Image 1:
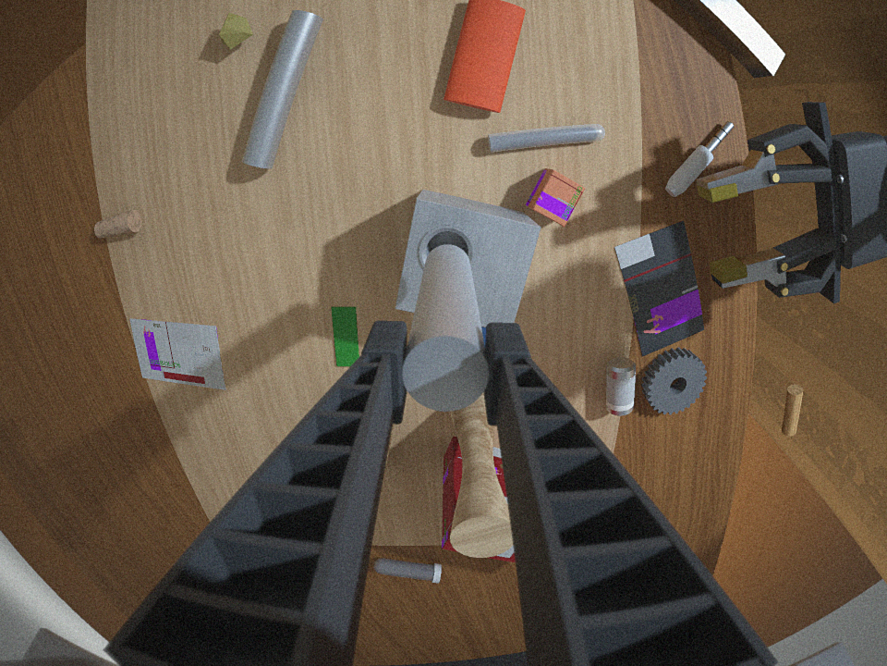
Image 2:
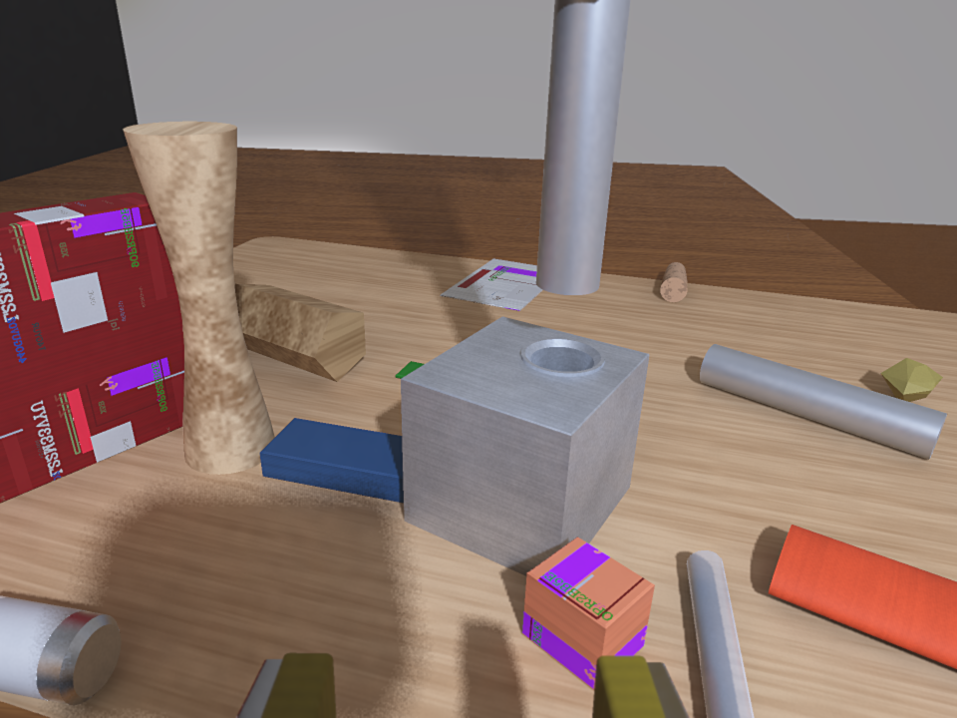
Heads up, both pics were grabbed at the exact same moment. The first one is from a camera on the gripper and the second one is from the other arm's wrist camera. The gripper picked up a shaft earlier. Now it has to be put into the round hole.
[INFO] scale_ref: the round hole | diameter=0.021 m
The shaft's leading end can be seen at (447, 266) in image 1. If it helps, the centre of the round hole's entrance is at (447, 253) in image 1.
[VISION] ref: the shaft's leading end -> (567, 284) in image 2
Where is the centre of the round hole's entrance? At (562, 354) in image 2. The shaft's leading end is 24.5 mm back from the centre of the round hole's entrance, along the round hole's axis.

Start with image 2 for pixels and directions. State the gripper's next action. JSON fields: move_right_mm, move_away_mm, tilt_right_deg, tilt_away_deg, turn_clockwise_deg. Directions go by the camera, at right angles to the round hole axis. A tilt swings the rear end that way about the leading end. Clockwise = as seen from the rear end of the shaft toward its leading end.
{"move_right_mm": 0.5, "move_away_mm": 0.2, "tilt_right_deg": 0, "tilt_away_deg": 0, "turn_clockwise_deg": 0}
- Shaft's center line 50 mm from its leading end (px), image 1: (446, 305)
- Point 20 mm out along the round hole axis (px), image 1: (447, 263)
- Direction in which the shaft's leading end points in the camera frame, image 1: [0.01, -0.40, 0.92]
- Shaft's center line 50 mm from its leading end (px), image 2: (582, 117)
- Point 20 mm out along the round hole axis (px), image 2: (567, 297)
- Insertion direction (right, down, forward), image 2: [-0.03, 0.90, 0.43]
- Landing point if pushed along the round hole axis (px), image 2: (561, 354)
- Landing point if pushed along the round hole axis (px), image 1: (447, 253)
